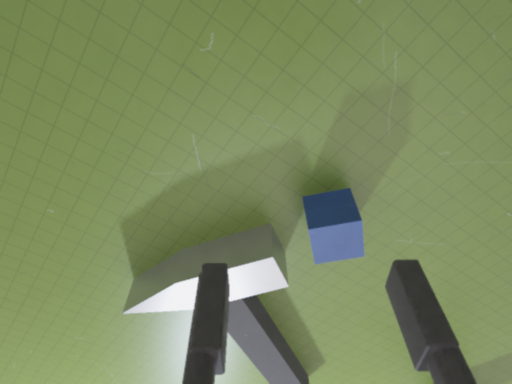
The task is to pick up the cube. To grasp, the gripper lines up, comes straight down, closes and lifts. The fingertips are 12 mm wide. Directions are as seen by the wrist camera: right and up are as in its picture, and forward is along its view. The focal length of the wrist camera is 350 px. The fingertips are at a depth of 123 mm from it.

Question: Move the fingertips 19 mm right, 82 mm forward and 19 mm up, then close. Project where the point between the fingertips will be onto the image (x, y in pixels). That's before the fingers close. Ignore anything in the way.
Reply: [320, 209]

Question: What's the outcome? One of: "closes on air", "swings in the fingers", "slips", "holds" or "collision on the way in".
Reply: holds

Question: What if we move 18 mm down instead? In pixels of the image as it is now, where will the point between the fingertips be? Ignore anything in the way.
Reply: [308, 325]
